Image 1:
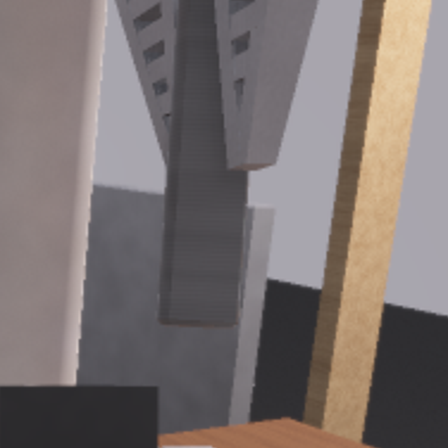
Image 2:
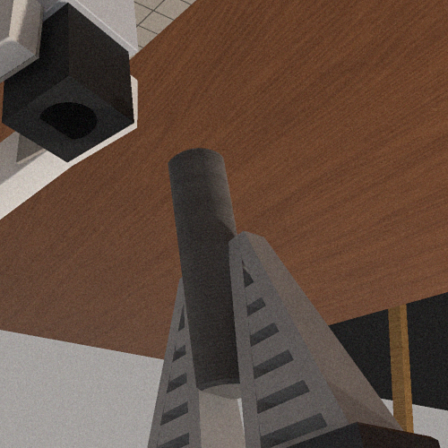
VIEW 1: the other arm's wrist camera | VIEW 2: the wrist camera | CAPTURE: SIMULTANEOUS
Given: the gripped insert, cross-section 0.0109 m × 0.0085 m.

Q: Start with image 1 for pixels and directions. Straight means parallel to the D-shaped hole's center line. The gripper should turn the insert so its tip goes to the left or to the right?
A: So the tip goes to the right.

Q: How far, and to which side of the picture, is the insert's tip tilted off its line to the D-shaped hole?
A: 3° to the left

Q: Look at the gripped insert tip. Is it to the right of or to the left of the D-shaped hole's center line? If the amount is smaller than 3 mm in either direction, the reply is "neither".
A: Right

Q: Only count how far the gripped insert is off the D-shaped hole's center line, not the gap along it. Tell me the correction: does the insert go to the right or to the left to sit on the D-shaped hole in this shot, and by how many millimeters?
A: To the left, 15.8 millimeters

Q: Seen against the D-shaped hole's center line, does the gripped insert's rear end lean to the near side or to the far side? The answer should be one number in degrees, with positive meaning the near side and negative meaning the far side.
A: 1

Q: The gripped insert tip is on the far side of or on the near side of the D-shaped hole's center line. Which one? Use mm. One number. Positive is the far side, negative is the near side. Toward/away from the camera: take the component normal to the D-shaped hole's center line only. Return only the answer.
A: 18.3
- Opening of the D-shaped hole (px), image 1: (70, 385)
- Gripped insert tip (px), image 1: (196, 326)
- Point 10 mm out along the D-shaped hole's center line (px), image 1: (71, 303)
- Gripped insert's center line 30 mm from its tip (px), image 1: (212, 99)
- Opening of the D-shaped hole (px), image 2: (68, 122)
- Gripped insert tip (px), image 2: (194, 162)
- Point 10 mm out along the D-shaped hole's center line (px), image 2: (68, 164)
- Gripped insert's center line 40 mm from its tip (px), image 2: (226, 368)
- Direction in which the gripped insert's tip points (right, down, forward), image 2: [-0.04, -0.86, 0.51]
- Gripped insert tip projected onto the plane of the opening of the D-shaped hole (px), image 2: (190, 130)
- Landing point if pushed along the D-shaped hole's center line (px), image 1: (195, 384)
